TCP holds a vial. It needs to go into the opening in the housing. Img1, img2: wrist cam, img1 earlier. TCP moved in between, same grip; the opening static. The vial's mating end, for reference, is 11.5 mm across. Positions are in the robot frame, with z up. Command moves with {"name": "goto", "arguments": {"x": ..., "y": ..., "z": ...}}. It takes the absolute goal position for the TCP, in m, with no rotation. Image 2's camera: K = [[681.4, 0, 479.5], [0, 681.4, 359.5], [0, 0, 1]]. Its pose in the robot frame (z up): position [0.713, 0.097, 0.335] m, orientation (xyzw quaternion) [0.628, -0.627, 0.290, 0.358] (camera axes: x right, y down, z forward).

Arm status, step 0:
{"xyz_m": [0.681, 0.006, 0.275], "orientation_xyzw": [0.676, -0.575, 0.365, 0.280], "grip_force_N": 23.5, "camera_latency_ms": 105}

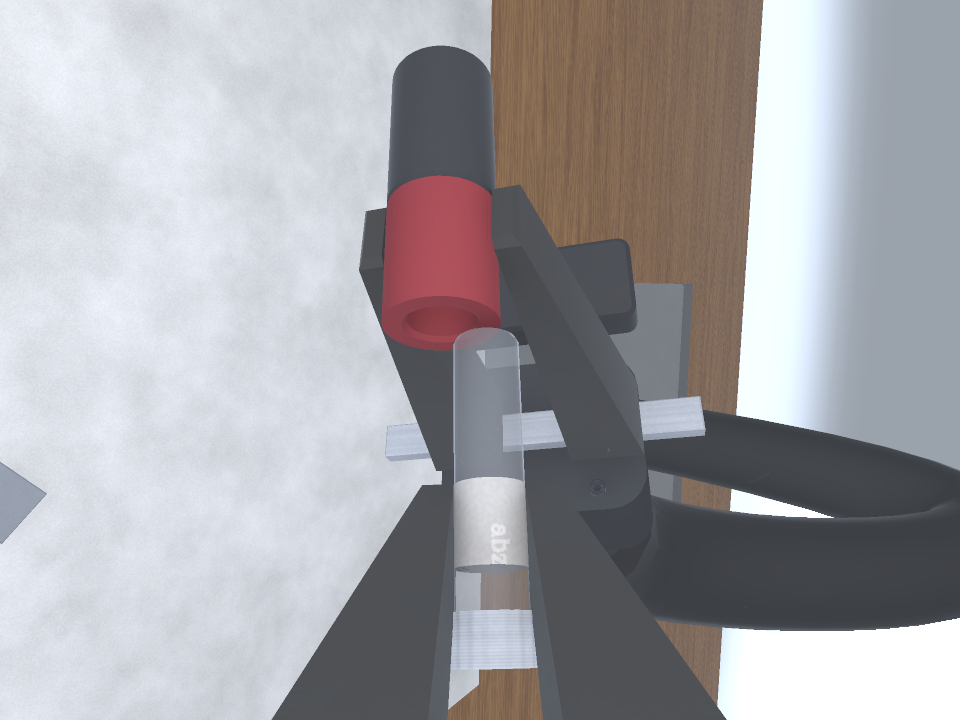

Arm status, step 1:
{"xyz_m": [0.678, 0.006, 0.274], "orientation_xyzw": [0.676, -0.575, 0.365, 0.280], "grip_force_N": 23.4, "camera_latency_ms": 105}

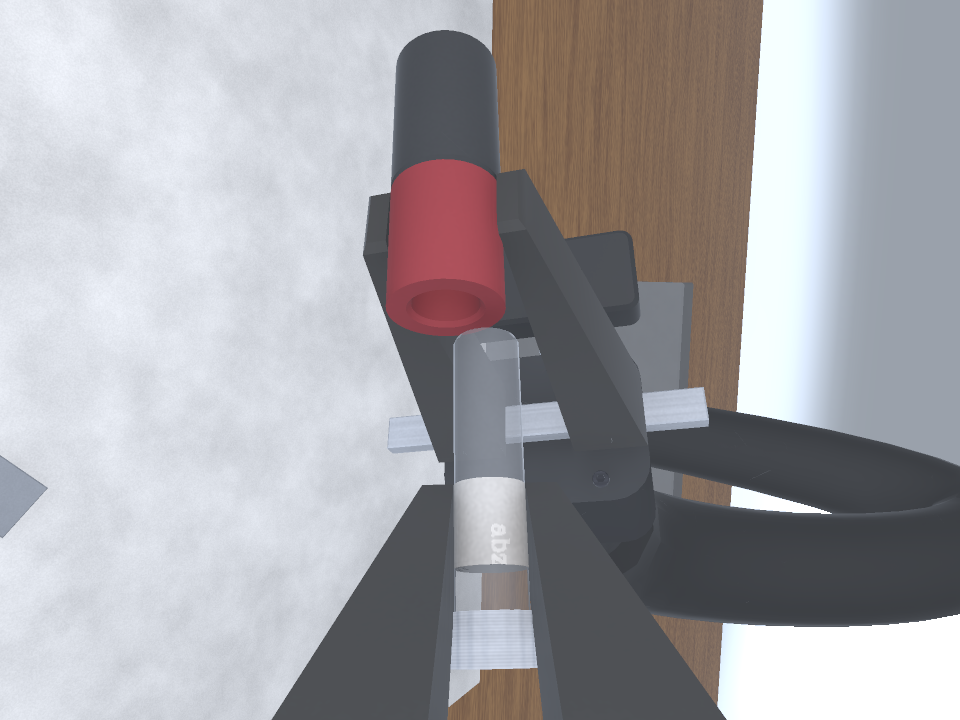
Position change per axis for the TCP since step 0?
[-0.003, 0.000, -0.001]
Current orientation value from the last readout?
[0.676, -0.575, 0.365, 0.280]
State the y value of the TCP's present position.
0.006
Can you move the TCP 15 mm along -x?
{"name": "goto", "arguments": {"x": 0.663, "y": 0.006, "z": 0.274}}
